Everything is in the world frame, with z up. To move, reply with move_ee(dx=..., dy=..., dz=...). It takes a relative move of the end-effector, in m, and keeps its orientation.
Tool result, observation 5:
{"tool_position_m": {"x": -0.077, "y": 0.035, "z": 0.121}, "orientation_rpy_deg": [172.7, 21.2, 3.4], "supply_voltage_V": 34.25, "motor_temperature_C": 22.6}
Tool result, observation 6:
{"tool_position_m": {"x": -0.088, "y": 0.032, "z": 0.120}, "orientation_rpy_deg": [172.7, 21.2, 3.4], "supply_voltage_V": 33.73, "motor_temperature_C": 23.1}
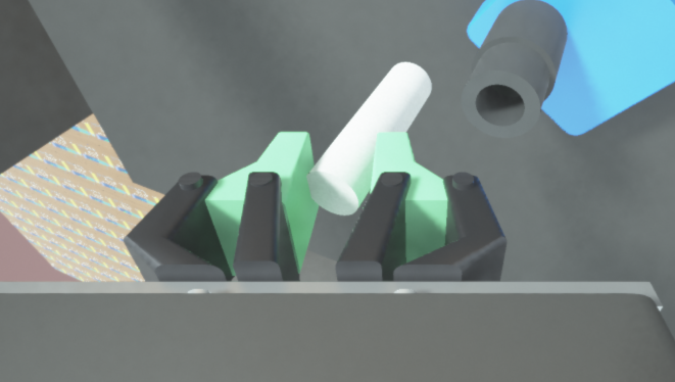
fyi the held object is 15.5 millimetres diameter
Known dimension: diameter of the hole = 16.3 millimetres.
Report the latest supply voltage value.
33.73 V
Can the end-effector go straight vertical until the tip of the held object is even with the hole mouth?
move_ee(dx=0.000, dy=0.000, dz=-0.001)
